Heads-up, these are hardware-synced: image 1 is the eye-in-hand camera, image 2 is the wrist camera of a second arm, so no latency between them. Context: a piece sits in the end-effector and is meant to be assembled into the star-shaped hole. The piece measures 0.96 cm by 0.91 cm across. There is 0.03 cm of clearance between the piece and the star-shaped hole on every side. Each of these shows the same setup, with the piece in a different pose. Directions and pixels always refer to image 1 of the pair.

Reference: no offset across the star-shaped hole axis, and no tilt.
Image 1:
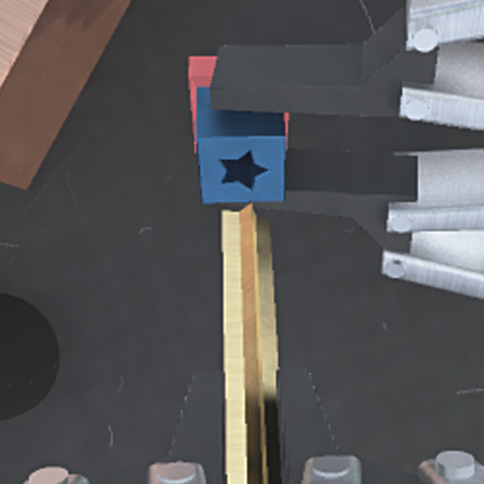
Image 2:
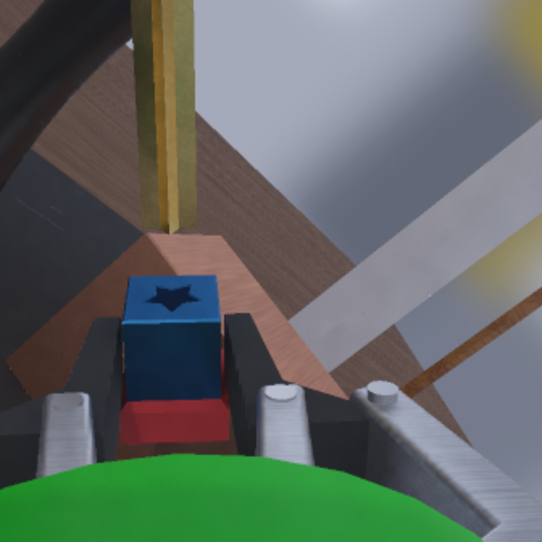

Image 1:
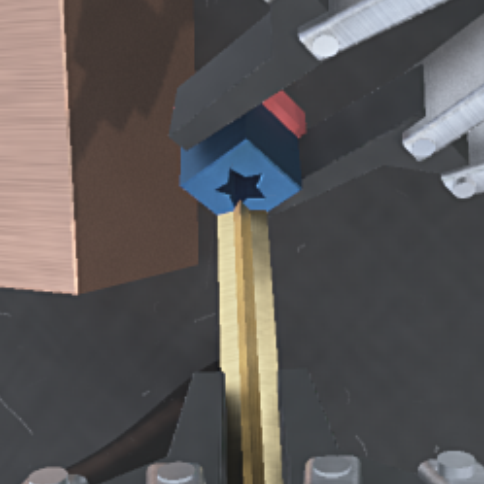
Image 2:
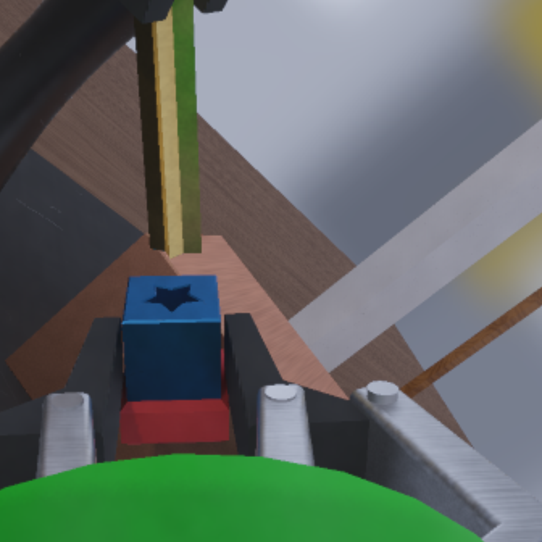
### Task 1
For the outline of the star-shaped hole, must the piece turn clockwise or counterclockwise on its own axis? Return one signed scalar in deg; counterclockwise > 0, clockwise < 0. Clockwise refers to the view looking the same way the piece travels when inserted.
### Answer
17
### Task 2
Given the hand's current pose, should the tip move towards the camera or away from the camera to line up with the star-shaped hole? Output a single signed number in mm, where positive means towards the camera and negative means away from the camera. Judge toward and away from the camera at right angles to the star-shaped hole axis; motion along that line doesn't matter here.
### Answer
-1.9
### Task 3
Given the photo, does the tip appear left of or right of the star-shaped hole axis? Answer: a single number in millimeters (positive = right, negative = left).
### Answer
0.1
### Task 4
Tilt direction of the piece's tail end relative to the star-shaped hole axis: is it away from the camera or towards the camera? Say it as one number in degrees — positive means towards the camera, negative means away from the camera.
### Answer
-1
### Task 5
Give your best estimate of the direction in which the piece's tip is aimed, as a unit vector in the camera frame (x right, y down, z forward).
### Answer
[-0.06, -0.80, 0.60]

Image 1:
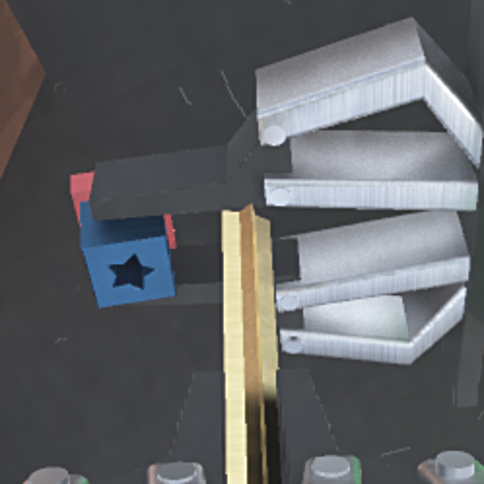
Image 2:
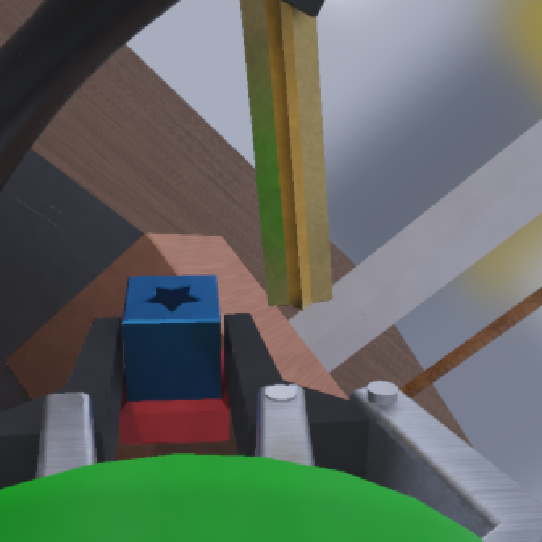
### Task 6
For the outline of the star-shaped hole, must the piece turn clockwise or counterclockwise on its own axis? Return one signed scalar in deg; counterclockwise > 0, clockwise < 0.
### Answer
2
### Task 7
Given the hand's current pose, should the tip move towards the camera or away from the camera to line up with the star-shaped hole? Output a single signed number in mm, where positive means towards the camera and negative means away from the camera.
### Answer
-19.6
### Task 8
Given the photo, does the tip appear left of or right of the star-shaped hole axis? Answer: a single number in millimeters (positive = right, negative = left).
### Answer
24.8
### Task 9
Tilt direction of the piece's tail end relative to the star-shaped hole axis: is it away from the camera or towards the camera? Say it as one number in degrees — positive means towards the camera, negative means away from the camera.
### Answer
-6
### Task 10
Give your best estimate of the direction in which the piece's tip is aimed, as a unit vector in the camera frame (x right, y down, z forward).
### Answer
[-0.05, -0.79, 0.62]

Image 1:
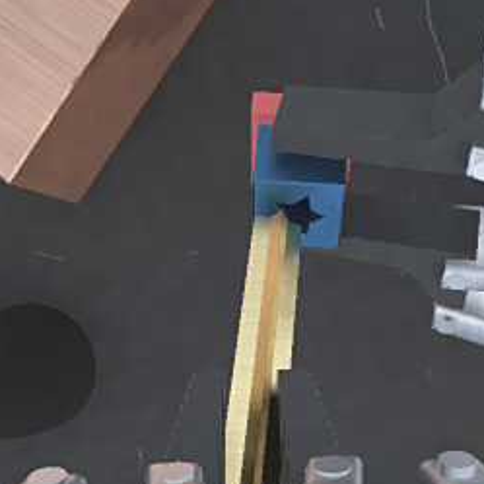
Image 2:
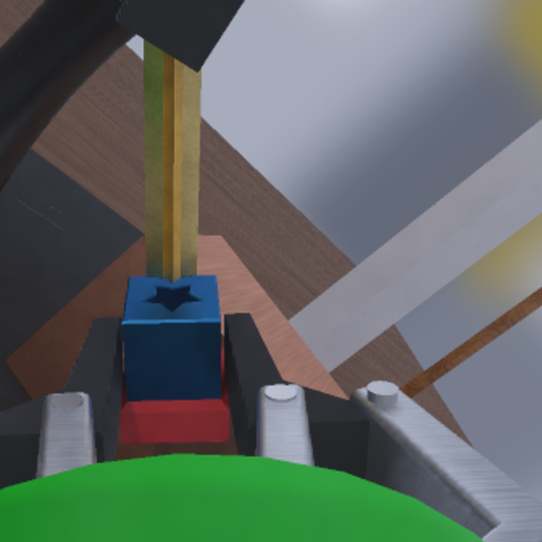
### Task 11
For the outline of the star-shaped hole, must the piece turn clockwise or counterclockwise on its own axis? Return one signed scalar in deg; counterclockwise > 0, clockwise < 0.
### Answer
-5
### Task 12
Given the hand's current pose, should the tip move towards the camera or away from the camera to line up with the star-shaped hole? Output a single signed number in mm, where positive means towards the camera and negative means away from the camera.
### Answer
0.2
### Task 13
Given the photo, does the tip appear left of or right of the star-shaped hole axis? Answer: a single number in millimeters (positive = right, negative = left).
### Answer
-4.0
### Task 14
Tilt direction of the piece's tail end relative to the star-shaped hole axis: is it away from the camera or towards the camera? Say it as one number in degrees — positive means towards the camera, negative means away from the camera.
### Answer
2
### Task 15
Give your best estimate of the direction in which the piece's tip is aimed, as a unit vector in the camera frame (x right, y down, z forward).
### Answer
[0.07, -0.76, 0.64]
